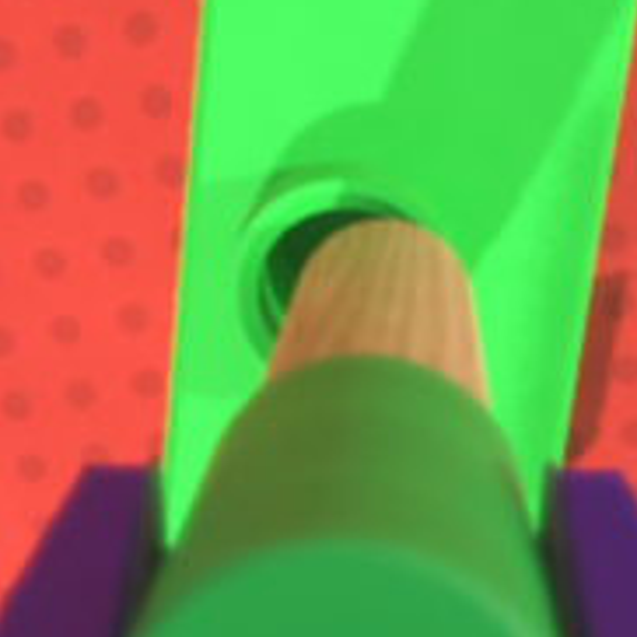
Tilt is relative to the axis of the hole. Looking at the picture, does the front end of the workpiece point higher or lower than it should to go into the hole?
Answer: lower

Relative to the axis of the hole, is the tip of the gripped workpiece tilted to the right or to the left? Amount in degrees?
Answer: right, 2 degrees

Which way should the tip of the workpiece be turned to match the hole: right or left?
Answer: Left

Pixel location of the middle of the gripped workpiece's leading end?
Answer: (384, 308)

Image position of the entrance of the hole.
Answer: (343, 297)

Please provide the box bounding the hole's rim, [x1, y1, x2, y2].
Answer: [256, 211, 430, 380]

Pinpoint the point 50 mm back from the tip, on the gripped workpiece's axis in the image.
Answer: (370, 443)

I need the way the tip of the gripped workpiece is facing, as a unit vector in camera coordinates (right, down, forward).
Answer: [0.03, -0.27, 0.96]

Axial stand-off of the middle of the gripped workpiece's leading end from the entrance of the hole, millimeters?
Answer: Can't tell exactly from nearly end-on: about 0 to 9 mm. A side view would help.

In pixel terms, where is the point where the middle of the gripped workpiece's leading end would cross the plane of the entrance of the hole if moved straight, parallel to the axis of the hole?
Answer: (383, 295)

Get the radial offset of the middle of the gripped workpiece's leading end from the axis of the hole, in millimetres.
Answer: 4.3 mm
